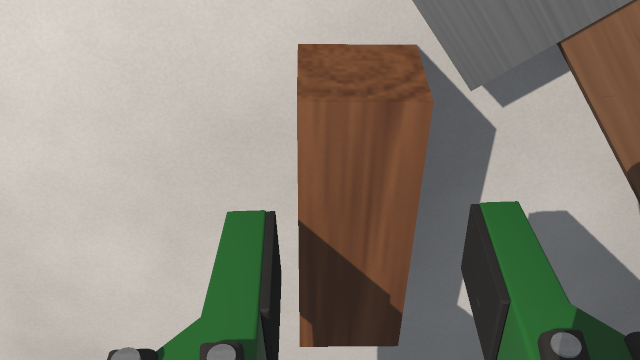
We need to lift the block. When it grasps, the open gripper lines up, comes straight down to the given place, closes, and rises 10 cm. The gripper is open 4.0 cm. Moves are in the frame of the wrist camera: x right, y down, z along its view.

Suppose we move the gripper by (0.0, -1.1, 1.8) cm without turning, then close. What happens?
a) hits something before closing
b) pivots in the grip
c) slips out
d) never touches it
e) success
e

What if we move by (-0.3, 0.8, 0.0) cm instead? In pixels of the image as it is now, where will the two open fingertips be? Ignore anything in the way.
(264, 282) and (450, 276)

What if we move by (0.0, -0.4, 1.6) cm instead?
(283, 221) and (450, 215)

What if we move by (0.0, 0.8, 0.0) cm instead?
(278, 280) and (465, 273)
